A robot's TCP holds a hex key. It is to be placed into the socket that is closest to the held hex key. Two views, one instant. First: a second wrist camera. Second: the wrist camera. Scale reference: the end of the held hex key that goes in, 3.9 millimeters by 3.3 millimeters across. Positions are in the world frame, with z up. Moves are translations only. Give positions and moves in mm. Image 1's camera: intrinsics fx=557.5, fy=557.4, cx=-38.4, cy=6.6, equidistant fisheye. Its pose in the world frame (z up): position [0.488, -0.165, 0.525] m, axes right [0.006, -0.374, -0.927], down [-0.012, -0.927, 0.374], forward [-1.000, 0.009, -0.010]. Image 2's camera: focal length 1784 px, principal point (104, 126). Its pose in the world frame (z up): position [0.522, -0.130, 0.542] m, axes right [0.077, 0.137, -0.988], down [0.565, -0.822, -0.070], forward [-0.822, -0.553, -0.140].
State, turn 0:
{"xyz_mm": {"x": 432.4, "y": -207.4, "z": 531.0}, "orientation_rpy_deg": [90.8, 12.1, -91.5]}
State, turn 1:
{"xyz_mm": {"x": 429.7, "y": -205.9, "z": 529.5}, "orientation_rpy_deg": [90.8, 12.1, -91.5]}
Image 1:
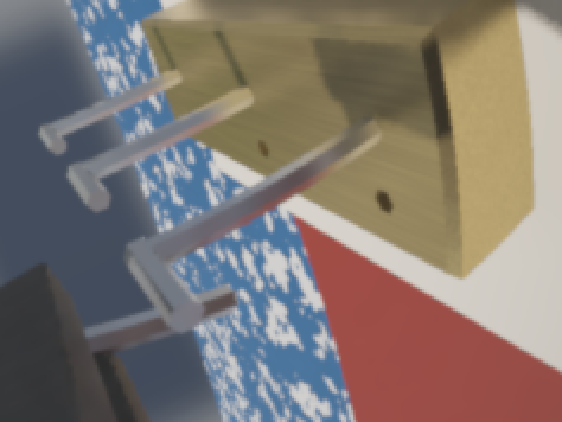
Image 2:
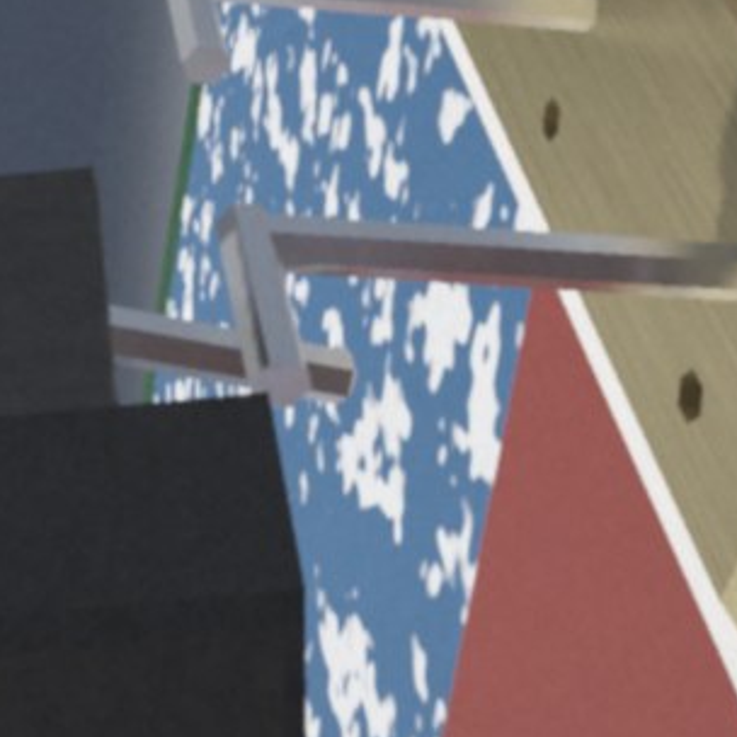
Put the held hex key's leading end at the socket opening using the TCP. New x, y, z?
{"x": 429.7, "y": -205.9, "z": 504.1}

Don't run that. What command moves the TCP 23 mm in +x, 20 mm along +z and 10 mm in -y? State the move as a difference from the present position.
{"x": 23.0, "y": -10.0, "z": 20.0}
